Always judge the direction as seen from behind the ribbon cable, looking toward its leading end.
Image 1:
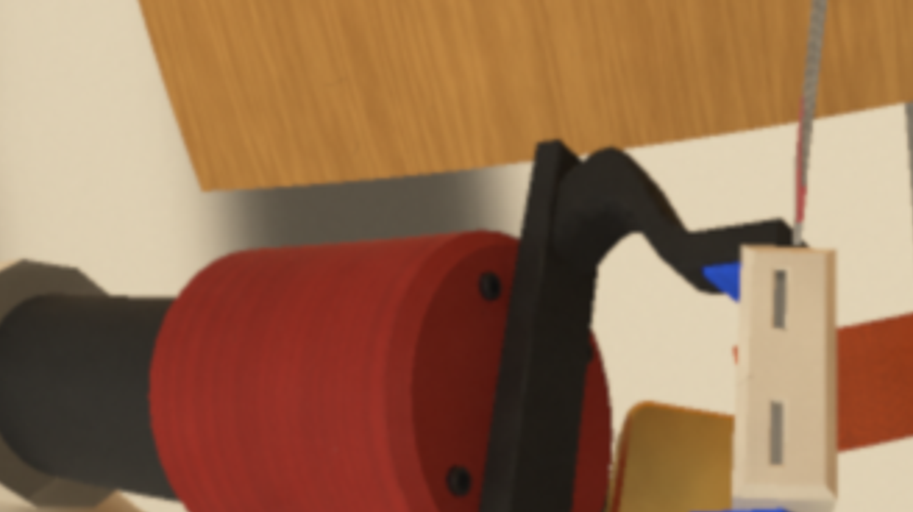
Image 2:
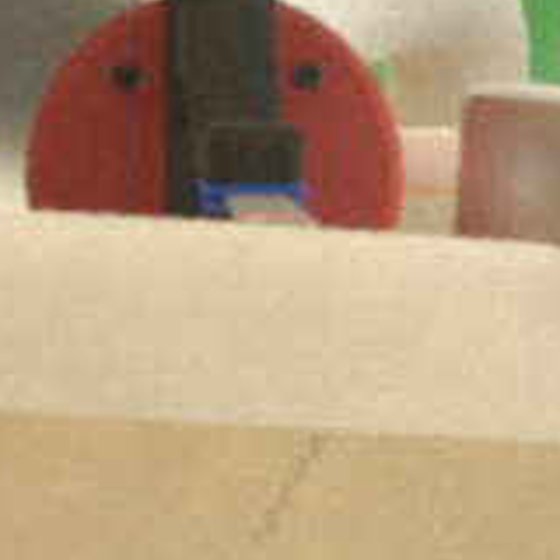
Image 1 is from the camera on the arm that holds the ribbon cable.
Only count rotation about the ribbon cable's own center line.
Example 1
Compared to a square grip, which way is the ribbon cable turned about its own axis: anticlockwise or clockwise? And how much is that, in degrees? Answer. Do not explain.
4° anticlockwise
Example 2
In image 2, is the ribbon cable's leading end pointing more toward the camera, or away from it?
Toward
